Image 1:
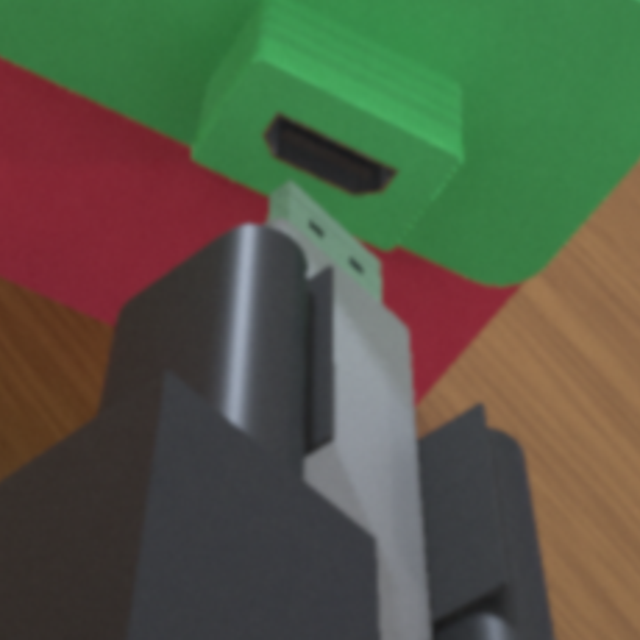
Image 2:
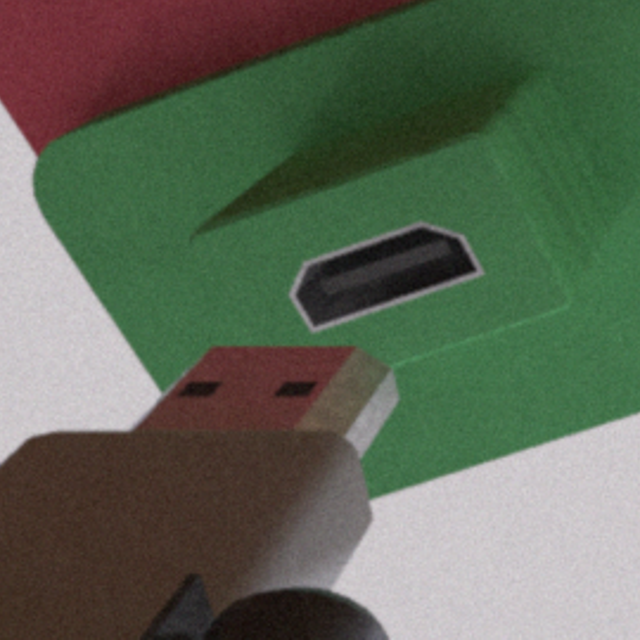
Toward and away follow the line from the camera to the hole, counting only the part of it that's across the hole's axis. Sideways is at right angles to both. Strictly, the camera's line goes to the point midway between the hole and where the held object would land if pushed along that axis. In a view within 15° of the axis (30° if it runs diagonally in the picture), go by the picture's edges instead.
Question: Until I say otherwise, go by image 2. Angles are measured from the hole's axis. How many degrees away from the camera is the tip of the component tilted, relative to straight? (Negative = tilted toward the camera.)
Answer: -3.3°
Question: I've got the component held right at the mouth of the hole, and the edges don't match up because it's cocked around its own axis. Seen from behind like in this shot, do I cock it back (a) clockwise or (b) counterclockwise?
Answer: b
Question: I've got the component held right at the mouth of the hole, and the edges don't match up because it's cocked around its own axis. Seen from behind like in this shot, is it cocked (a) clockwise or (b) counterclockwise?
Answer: a
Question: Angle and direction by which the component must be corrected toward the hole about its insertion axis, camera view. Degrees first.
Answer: 19.9° counterclockwise
